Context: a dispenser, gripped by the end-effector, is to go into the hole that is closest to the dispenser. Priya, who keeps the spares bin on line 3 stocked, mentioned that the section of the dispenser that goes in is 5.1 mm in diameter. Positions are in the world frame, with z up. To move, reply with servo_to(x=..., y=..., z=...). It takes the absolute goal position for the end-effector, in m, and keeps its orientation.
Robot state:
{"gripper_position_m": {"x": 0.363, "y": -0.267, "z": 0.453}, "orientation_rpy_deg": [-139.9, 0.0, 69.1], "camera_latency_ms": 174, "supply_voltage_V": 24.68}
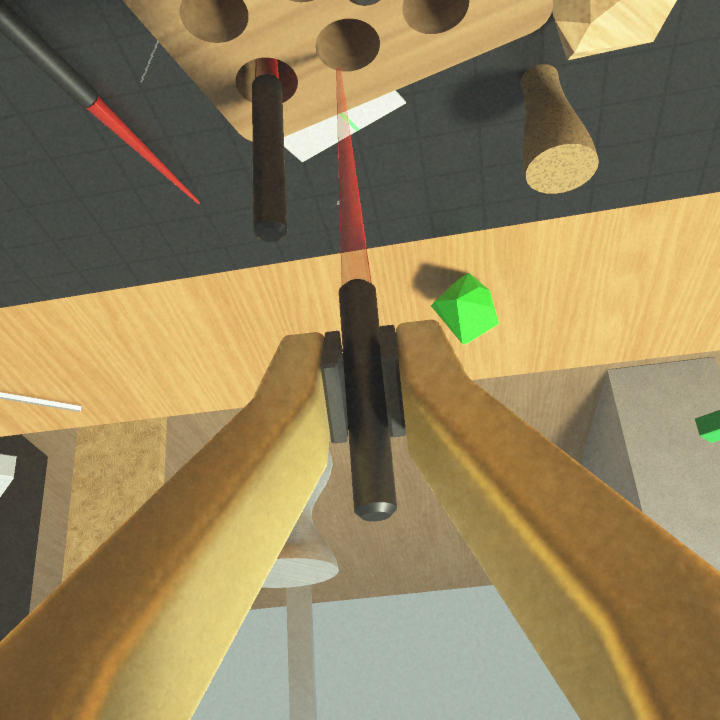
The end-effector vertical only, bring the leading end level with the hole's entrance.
servo_to(x=0.363, y=-0.267, z=0.447)

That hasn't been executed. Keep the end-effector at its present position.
servo_to(x=0.363, y=-0.267, z=0.453)
